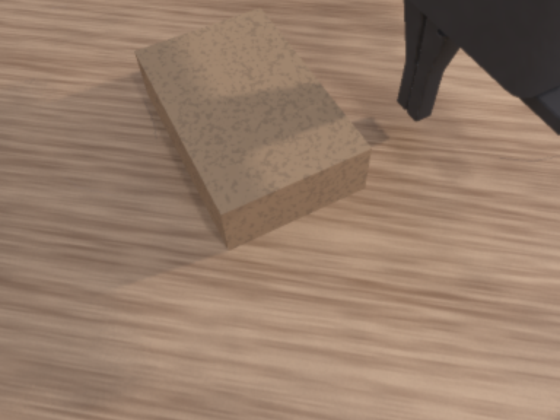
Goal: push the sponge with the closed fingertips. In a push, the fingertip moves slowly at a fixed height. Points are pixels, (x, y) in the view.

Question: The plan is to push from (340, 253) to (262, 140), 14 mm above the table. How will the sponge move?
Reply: It slides along with almost no turn.

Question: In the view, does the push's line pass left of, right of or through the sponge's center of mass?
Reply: Through it

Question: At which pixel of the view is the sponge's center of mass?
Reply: (246, 117)

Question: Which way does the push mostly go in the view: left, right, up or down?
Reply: up
